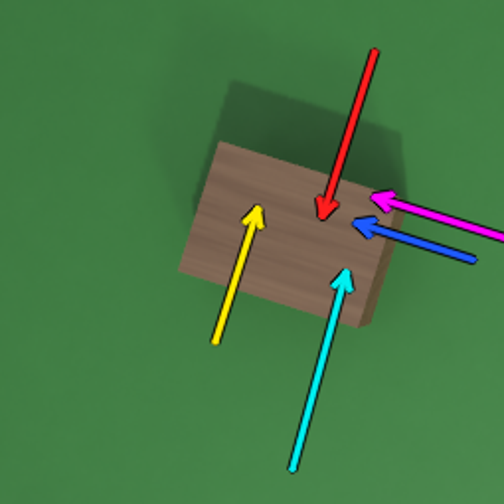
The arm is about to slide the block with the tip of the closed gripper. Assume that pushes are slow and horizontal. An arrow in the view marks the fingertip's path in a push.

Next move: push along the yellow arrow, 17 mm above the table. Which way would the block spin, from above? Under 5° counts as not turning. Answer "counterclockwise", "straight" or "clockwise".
clockwise
